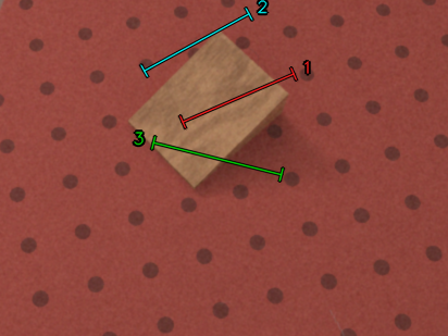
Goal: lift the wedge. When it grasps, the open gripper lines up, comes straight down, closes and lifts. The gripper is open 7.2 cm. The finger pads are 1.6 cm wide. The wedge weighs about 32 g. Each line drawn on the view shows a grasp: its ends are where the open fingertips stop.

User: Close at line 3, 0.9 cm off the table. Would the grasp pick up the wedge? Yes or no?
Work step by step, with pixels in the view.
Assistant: Open fingertips: (153, 142) and (281, 174)
Way in: clear.
The fingers overlap it by 0.3 cm from their tips.
They meet a corner or a slope.
That's too steep for friction to hold.
Answer: No
